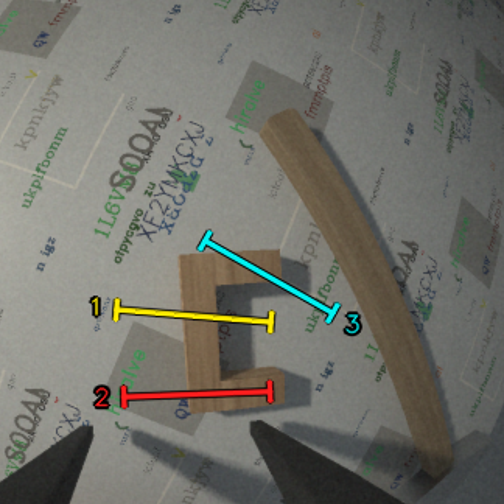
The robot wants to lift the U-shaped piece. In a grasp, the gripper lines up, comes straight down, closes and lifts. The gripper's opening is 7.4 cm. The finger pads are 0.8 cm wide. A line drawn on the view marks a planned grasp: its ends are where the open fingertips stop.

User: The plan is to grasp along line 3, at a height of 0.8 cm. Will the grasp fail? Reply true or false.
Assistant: true
